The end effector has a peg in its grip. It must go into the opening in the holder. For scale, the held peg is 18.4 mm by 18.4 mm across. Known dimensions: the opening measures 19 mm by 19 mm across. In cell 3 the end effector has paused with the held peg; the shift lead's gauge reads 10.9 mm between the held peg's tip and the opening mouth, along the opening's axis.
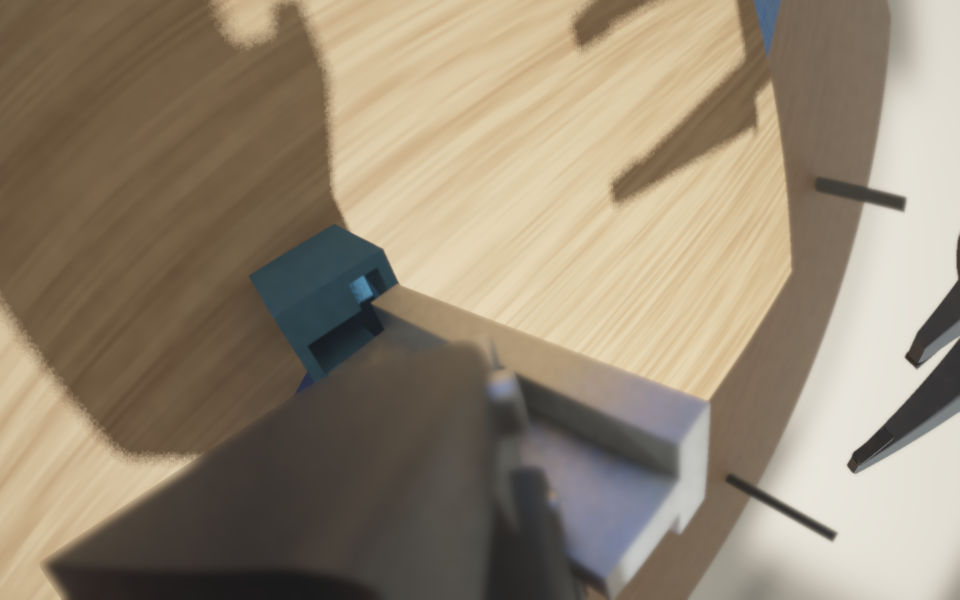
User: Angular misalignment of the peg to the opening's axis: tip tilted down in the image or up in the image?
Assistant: down
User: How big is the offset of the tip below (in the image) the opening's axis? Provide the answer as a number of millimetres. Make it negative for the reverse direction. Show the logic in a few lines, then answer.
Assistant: Tip at (378, 355), opening at (356, 333)
Gap along the axis ≈ 10.9 mm
Pushed straight in, it lands at (355, 333)
Its miss has a component of 0.4 px down in the image
Scale that way ≈ 4.73 px/mm
Offset = 0.4 / 4.73 = 0.1 mm
So: +0.1
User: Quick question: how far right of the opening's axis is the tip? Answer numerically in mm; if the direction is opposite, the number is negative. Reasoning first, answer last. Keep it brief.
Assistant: Tip at (378, 355), opening at (356, 333)
Gap along the axis ≈ 10.9 mm
Pushed straight in, it lands at (355, 333)
Its miss has a component of 1.2 px left
Scale that way ≈ 4.9 px/mm
Offset = 1.2 / 4.9 = 0.2 mm
So: -0.2
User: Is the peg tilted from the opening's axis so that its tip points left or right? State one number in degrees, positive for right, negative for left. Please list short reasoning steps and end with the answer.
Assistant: Tip at (378, 355)
50 mm back along its center line: (621, 498)
If it were straight, that would be at (583, 538)
The difference has a component of 44.6 px right
At about 7.87 px/mm, that's 44.6 / 7.87 = 5.7 mm
Its back end leans asin(5.7 / 50) = 7° that way, so its tip points left
So: -7
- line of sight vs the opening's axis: 30°
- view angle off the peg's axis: 36°
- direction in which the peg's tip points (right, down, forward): [-0.66, -0.23, 0.72]
